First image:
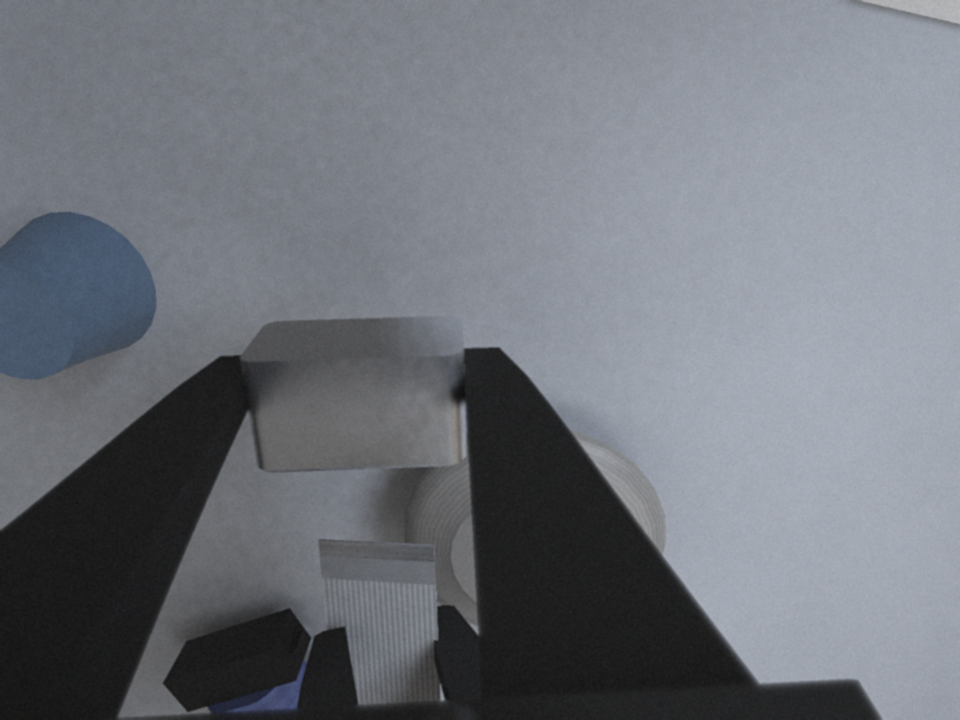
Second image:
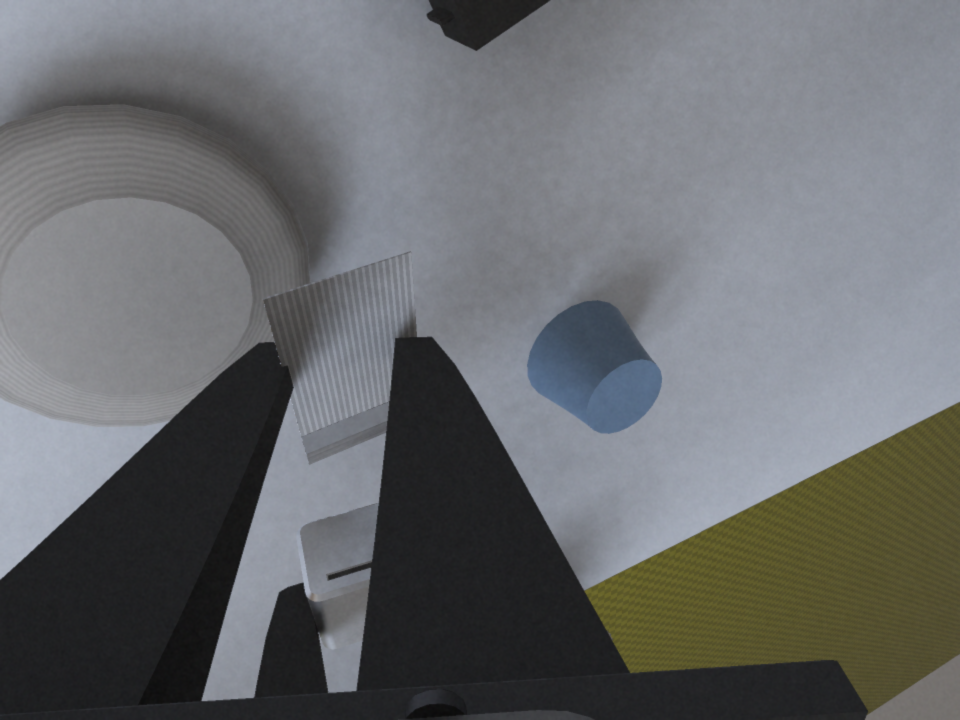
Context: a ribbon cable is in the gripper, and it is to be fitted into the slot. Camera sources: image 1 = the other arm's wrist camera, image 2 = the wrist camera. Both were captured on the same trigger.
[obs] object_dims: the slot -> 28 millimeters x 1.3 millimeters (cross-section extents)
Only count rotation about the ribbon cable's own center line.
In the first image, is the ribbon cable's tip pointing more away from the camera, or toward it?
Toward

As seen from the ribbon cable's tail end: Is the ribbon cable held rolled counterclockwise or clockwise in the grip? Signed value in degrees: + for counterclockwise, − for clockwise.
26

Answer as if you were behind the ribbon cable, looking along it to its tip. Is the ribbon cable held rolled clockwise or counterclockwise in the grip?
Counterclockwise
